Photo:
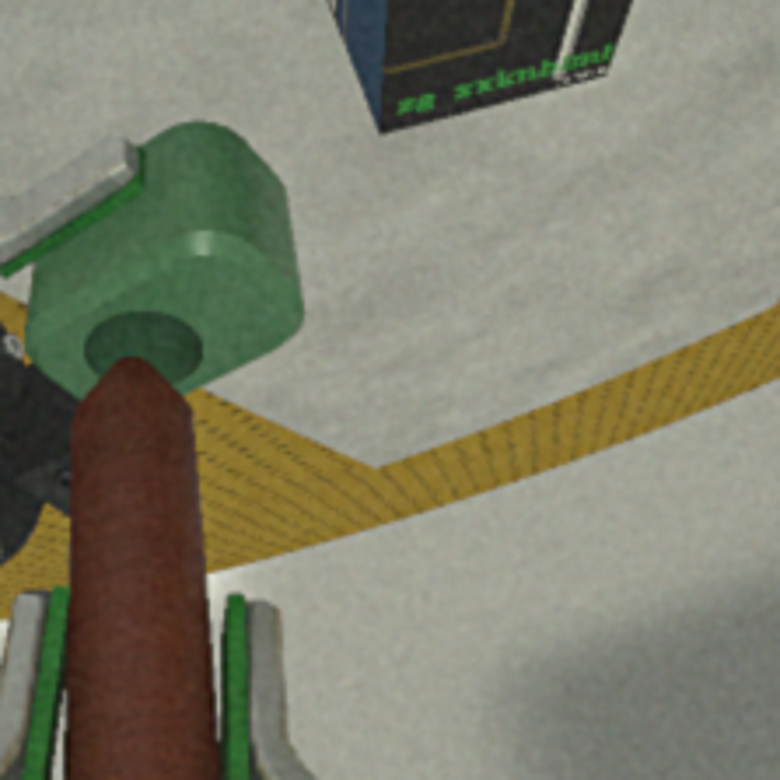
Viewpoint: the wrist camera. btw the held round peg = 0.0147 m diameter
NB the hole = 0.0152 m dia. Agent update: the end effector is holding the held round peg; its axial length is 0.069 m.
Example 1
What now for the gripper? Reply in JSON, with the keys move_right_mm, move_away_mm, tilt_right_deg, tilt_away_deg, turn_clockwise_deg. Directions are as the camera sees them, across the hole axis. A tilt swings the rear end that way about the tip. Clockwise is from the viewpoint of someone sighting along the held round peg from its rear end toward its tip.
{"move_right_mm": 1.5, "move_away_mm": -2.8, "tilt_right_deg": -2, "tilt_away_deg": 4, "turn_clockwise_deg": 0}
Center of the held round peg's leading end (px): (131, 370)
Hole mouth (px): (143, 352)
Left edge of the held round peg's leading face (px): (110, 371)
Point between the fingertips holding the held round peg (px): (147, 613)
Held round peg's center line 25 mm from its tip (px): (136, 528)

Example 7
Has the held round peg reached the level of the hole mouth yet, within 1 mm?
Yes
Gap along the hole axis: 1 mm
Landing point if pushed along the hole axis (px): (131, 366)
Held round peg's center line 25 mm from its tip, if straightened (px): (126, 538)
